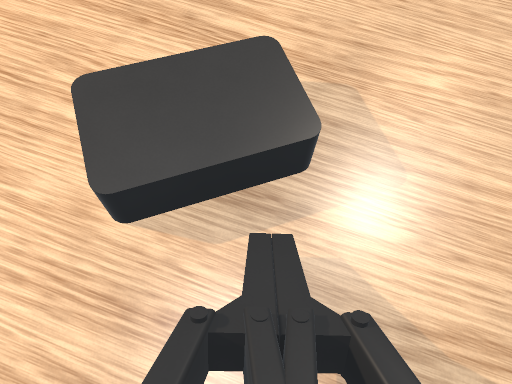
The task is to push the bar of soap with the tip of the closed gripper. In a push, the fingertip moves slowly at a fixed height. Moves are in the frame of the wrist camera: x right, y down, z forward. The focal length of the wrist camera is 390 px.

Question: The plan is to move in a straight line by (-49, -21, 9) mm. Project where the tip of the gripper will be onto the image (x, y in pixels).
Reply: (139, 189)

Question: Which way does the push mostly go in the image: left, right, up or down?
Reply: left

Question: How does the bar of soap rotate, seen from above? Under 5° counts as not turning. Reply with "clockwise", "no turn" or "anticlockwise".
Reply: clockwise

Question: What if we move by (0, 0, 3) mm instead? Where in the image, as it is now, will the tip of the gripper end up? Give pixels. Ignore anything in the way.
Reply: (269, 248)

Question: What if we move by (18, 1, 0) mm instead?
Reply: (320, 253)

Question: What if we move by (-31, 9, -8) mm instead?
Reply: (179, 280)

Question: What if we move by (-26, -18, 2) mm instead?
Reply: (198, 198)
